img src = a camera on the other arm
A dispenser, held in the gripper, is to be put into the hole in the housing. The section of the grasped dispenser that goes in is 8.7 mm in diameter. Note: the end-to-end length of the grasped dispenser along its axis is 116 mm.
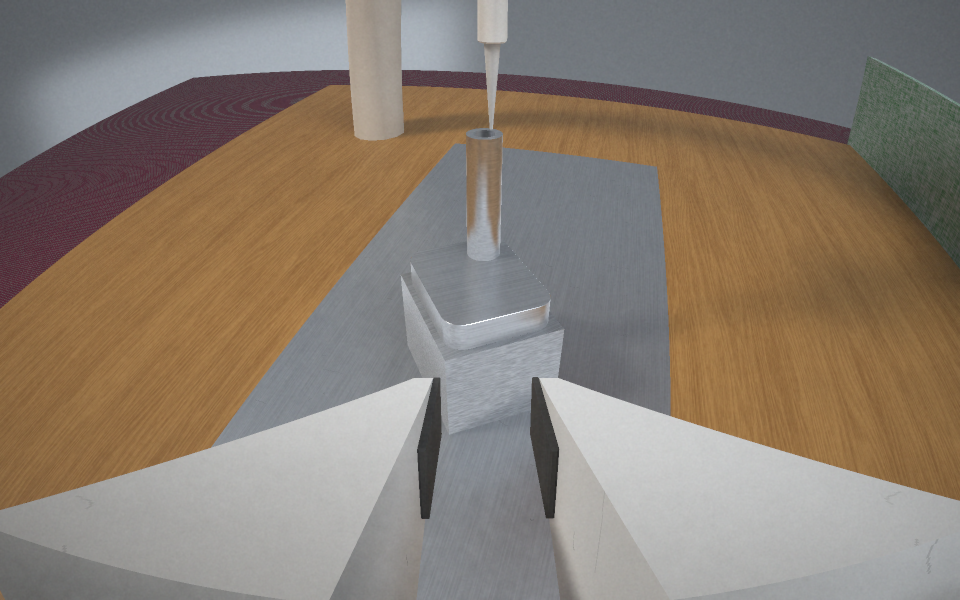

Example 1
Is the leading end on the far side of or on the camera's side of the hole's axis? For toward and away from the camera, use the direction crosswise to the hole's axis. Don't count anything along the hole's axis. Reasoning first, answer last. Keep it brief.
Leading end at [491, 129], hole at [484, 133]
Gap along the axis ≈ 0.2 mm
Pushed straight in, it lands at [491, 129]
Its miss has a component of 4.5 px away from the camera
Scale that way ≈ 0.57 px/mm
Offset = 4.5 / 0.57 = 7.9 mm
So: Far side
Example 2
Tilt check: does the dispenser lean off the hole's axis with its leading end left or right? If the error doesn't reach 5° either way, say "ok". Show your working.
Leading end at [491, 129]
50 mm back along its center line: [492, 39]
If it were straight, that would be at [492, 39]
The difference has a component of 0.0 px left
At about 1.94 px/mm, that's 0.0 / 1.94 = 0.0 mm
Its tail end leans asin(0.0 / 50) = 0° that way
So: ok
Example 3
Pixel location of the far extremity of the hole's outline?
[484, 130]
